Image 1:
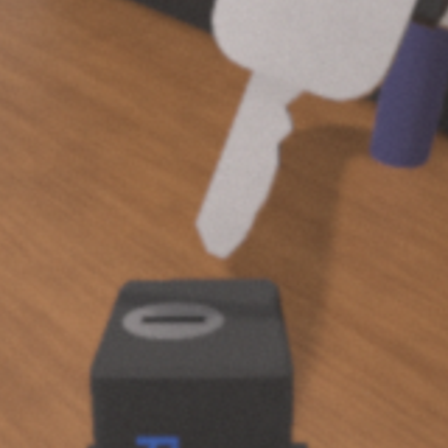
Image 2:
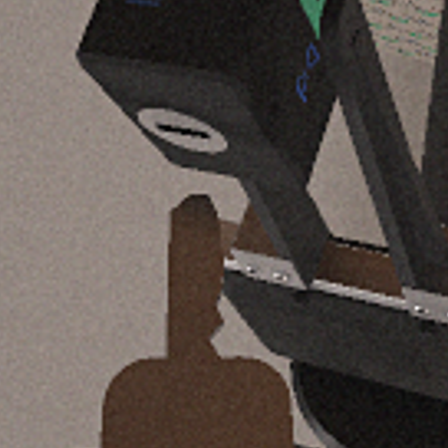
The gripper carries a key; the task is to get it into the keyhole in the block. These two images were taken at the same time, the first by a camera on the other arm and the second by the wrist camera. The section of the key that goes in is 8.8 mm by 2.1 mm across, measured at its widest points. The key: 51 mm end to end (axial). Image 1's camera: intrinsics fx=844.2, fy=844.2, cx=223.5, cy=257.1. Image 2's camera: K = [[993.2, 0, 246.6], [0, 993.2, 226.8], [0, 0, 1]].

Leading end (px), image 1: (218,254)
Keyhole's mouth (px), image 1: (173,320)
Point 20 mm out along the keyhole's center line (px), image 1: (169,186)
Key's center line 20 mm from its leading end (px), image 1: (268,122)
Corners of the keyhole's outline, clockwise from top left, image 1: (142,317), (205,316), (205,323), (140,323)
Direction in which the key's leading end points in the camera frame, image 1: [-0.35, 0.92, 0.19]
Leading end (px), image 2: (199,197)
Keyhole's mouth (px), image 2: (182,130)
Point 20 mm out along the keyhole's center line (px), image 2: (138,248)
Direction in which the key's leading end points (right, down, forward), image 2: [-0.01, -0.89, 0.45]
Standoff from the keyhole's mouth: 10.1 mm
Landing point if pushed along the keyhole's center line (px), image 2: (220,137)
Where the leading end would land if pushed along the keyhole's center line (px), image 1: (219,319)
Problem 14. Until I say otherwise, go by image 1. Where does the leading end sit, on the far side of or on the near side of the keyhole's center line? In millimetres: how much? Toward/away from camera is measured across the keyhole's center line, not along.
0.3 mm to the near side
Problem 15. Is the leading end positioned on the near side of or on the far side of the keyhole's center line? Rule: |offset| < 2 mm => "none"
none
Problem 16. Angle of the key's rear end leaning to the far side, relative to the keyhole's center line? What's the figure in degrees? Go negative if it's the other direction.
3.8
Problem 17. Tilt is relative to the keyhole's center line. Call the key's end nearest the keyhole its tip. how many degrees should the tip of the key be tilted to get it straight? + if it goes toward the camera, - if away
-3.8°
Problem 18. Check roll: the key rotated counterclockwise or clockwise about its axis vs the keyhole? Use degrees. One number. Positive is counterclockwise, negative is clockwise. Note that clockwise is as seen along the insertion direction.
-18.2
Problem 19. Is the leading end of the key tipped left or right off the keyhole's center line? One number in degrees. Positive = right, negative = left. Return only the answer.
-21.5
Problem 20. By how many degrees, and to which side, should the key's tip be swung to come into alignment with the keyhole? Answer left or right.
21.5 degrees, right
